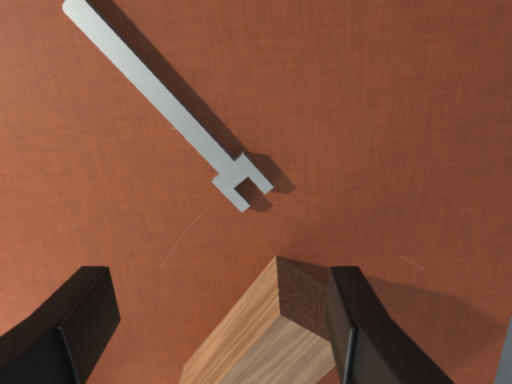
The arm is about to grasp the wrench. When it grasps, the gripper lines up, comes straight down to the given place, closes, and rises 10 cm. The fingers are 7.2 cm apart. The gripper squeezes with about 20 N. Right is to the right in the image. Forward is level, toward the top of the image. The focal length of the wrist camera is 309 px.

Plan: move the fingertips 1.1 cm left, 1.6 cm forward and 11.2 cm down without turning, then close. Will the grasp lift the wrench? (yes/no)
yes
